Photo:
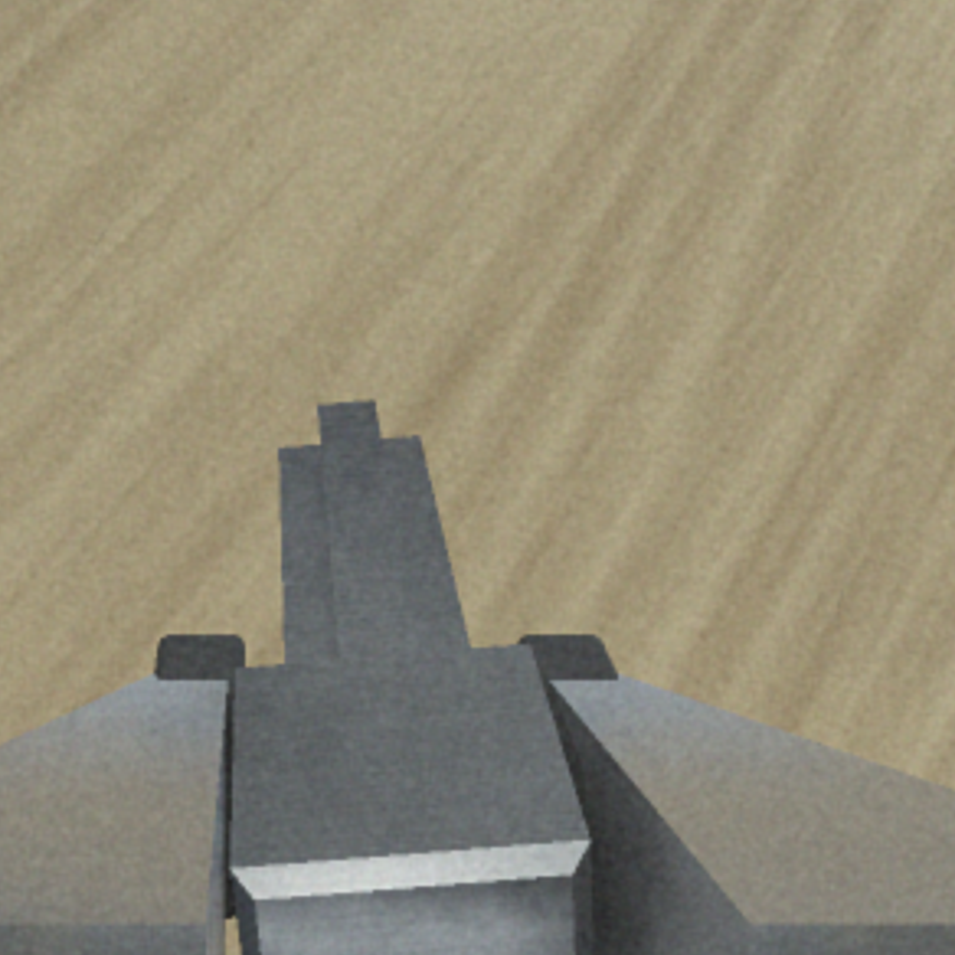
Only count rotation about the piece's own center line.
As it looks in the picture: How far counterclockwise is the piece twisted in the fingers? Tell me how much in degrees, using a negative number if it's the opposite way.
+5.5
